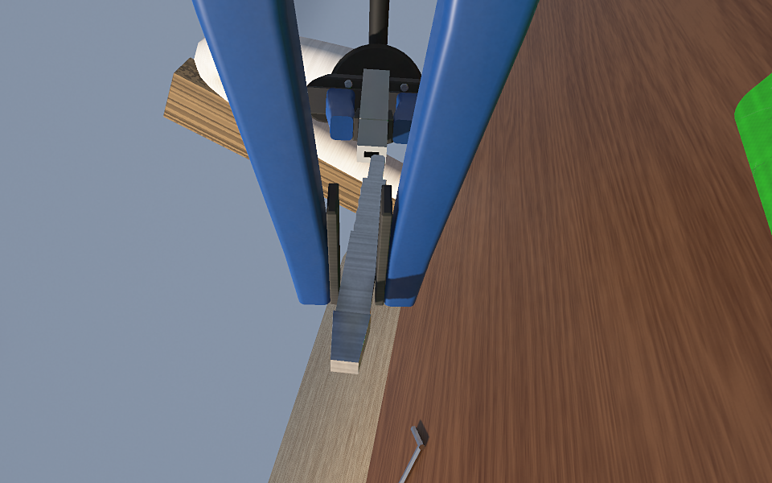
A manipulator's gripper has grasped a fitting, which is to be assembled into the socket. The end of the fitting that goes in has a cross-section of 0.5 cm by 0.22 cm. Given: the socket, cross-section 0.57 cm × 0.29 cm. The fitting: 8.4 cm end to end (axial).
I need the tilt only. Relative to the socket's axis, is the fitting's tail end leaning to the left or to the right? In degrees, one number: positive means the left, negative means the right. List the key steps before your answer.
Tip at x=378, y=156
50 mm back along its center line: x=361, y=262
If it were straight, that would be at x=373, y=271
The difference has a component of 12.2 px to the left
At about 3.43 px/mm, that's 12.2 / 3.43 = 3.6 mm
Its tail end leans asin(3.6 / 50) = 4° that way, so its tip points to the right
Answer: 4

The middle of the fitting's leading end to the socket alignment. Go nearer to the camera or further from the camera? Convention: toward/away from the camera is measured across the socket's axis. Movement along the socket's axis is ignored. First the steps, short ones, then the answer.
Tip at x=378, y=156, socket at x=371, y=154
Gap along the axis ≈ 10.9 mm
Pushed straight in, it lands at x=379, y=136
Its miss has a component of 19.0 px nearer to the camera
Scale that way ≈ 2.07 px/mm
Offset = 19.0 / 2.07 = 9.2 mm
Answer: Further

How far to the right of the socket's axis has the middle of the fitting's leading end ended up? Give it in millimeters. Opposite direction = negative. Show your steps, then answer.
Tip at x=378, y=156, socket at x=371, y=154
Gap along the axis ≈ 10.9 mm
Pushed straight in, it lands at x=379, y=136
Its miss has a component of 7.0 px to the right
Scale that way ≈ 2.71 px/mm
Offset = 7.0 / 2.71 = 2.6 mm
Answer: 2.6

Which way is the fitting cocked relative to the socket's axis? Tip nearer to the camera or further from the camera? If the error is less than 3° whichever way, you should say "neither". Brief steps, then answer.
If it were straight, the fitting would be seen about 42° from end-on
It's seen about 38° from end-on
Its tail end leans 42 - 38 = 4° nearer to the camera, so its tip points further from the camera
Answer: Further
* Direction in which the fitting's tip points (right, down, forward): [0.09, -0.72, 0.69]
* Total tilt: 6°
